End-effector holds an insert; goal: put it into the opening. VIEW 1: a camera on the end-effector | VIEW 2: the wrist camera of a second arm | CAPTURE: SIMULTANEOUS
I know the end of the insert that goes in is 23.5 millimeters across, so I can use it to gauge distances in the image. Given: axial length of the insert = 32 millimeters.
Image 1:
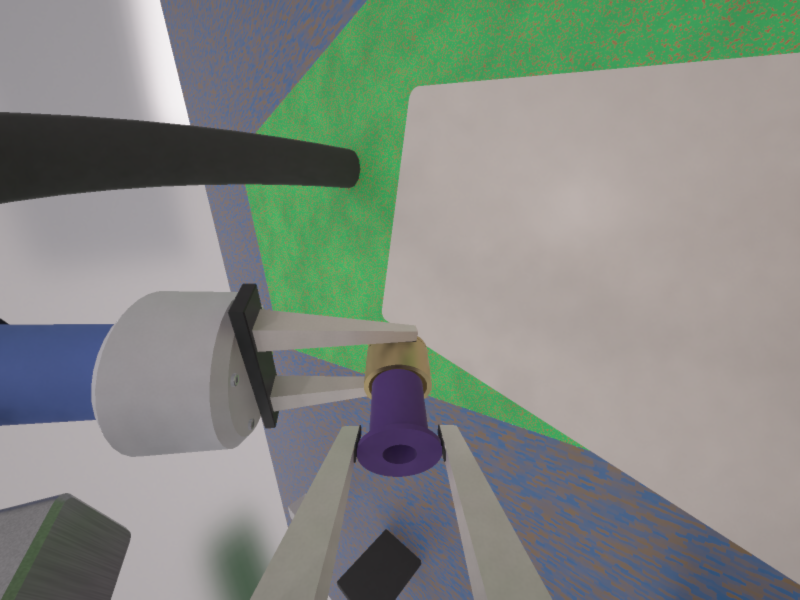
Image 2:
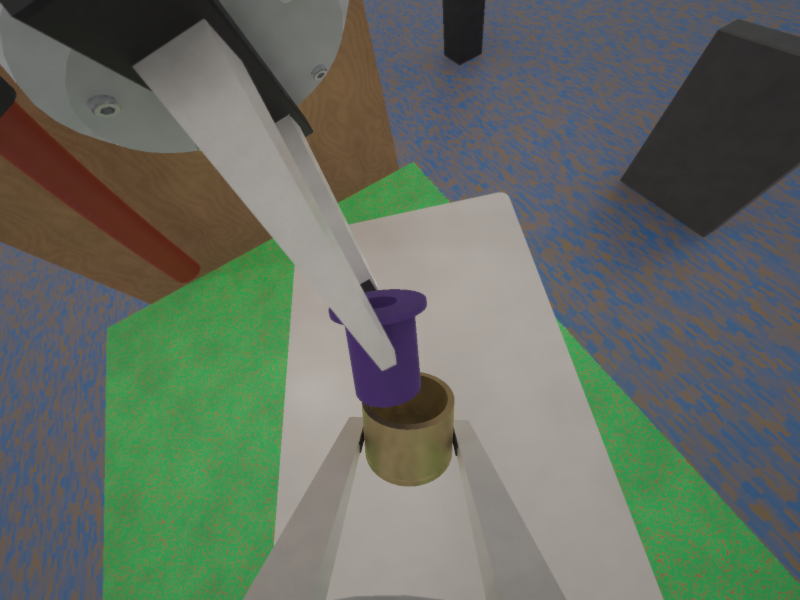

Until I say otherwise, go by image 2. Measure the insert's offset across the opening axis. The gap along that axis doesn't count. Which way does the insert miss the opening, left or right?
left

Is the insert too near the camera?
Yes

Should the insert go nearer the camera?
No

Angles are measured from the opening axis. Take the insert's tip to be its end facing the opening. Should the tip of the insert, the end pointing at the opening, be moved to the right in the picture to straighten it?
No

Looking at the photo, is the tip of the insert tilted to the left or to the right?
To the right.

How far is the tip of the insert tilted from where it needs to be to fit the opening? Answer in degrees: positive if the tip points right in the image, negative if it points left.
+4°
